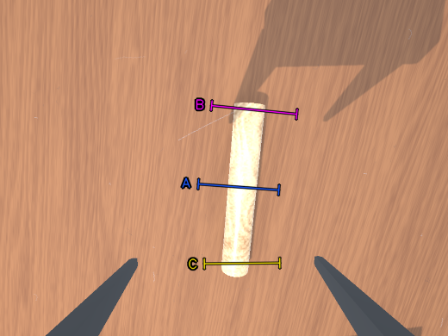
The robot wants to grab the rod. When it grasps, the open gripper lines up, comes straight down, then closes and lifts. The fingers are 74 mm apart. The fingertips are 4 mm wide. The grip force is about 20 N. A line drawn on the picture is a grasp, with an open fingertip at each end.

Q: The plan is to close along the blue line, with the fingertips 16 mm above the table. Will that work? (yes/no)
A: yes
